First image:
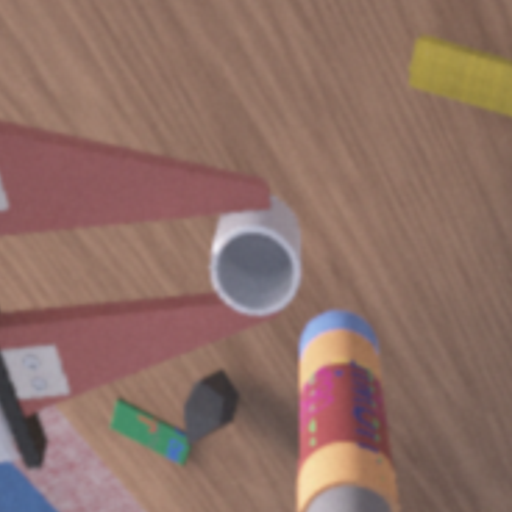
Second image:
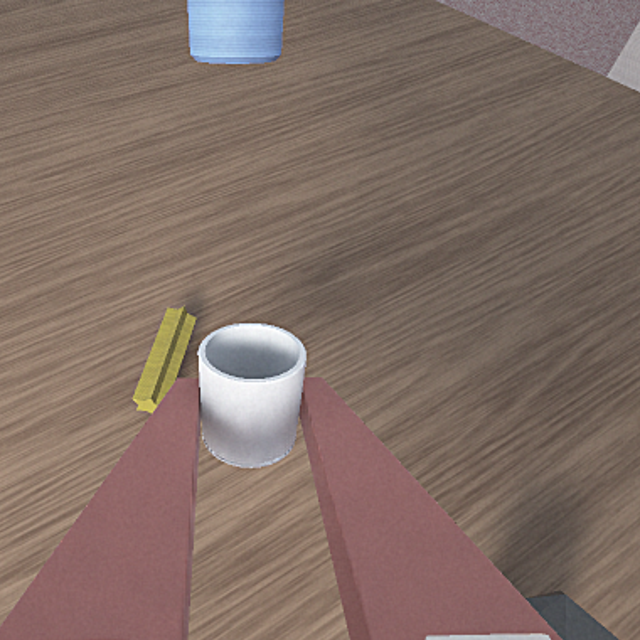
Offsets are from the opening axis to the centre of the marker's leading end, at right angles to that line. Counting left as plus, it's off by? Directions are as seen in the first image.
-22.5 mm
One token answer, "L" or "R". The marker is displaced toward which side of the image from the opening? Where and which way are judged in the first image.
R
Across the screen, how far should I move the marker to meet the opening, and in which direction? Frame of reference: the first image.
22.5 mm to the left
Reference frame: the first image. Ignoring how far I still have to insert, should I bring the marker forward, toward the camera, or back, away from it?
I should bring it back.
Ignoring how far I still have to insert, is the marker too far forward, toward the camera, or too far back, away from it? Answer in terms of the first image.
It's too far forward.
